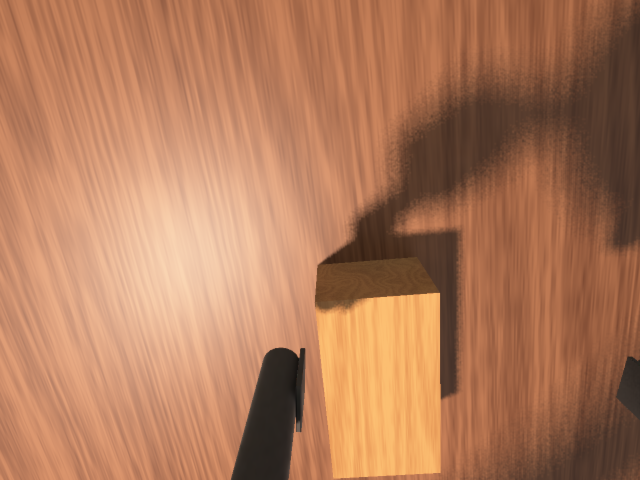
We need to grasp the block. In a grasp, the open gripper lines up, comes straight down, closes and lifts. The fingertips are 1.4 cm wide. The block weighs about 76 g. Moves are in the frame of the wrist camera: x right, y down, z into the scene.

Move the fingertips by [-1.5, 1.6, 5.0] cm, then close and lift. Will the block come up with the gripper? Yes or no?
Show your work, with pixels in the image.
Open fingertips: [273, 368] and [491, 374]
Their height above the table: 2.3 cm
Way in: clear.
The fingers overlap it by 1.4 cm from their tips.
Width at the pads: 4.4 cm
Once gripped, the pads press on it about 5° from head-on.
Weight: about 76 g
Center of mass: [376, 364], 0.1 cm horizontally from the middle of where it's gripped
The pads can hold that.
Answer: Yes
